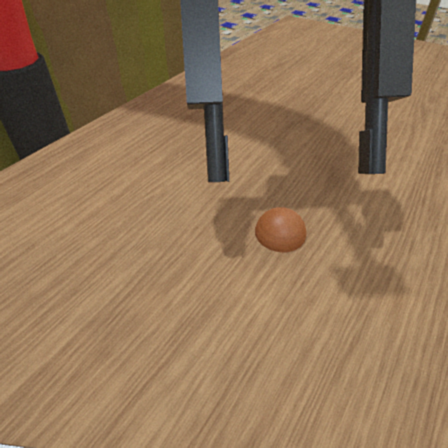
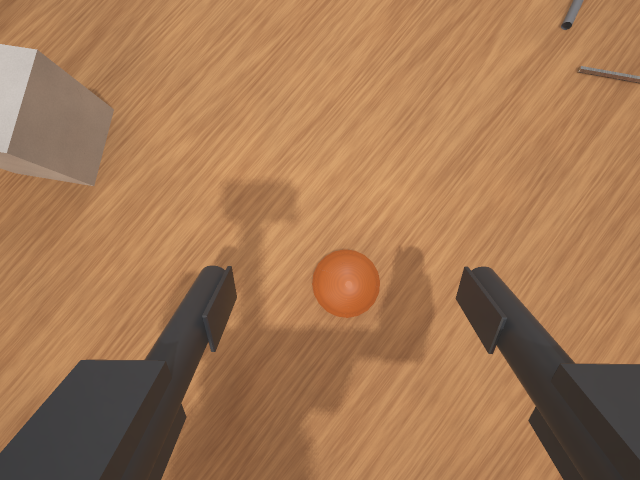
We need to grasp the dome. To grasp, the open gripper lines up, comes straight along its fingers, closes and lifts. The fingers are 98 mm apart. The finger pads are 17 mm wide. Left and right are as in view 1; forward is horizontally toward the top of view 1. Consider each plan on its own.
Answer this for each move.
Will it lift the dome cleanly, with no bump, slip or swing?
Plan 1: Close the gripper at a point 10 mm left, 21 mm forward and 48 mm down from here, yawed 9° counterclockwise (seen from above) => No
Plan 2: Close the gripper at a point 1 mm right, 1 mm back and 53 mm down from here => Yes
